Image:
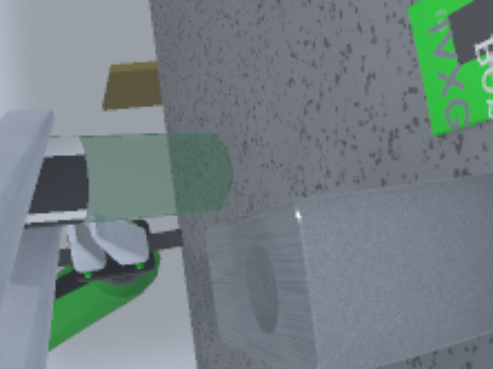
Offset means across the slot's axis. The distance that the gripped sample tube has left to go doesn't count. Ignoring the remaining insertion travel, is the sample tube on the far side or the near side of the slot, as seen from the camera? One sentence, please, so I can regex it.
It is on the far side.
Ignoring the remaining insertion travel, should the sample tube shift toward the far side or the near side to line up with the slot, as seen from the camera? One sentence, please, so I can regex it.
It should shift toward the near side.
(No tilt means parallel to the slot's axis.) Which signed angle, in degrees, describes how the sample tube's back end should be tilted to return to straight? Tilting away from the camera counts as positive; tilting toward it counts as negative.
+13°
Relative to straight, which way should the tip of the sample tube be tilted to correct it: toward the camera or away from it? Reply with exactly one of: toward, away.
toward
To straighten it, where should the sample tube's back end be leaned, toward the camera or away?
It should be leaned away from the camera.
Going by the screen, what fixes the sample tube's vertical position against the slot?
Bring it lower
